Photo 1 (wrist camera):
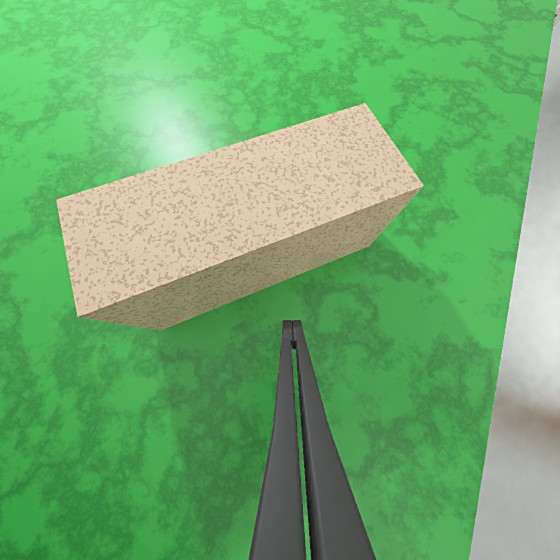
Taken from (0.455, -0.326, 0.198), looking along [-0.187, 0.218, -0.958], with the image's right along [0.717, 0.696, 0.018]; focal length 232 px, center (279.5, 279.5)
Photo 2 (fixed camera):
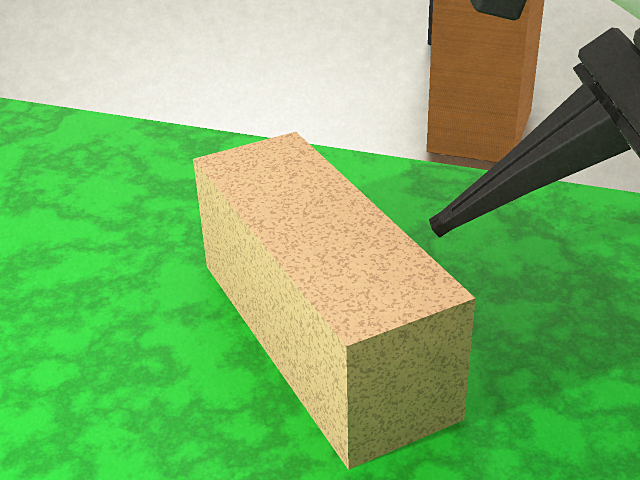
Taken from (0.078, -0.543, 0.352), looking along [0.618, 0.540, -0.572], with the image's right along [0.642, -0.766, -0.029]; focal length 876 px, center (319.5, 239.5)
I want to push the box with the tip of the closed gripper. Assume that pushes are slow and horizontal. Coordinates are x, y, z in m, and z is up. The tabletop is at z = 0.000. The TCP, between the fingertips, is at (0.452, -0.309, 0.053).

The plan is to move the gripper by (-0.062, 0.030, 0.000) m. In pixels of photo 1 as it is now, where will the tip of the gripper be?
(256, 229)

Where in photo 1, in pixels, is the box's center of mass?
(252, 228)

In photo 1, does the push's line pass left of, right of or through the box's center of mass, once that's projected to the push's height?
Through it

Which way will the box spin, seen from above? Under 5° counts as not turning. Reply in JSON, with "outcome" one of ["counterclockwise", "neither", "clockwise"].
{"outcome": "neither"}
